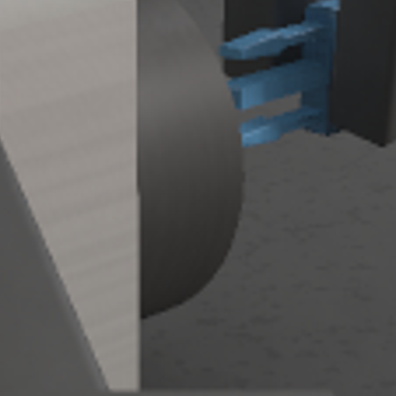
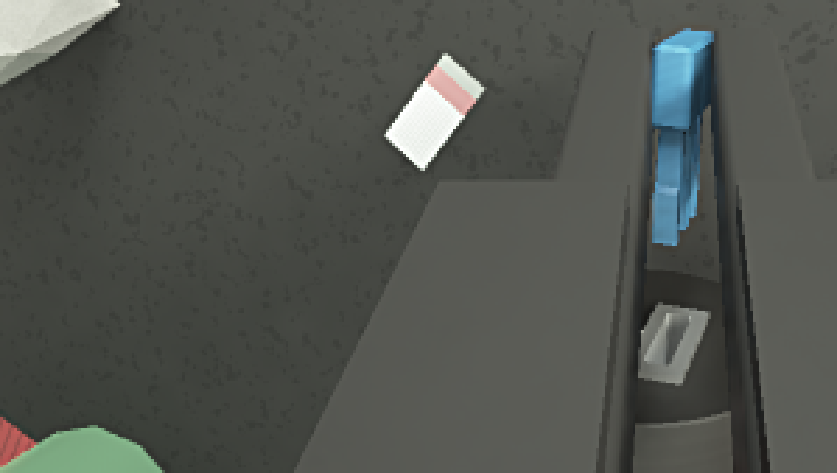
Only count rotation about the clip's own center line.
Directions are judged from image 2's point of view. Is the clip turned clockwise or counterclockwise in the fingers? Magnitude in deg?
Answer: clockwise, 13°
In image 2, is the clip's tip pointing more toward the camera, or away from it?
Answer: away
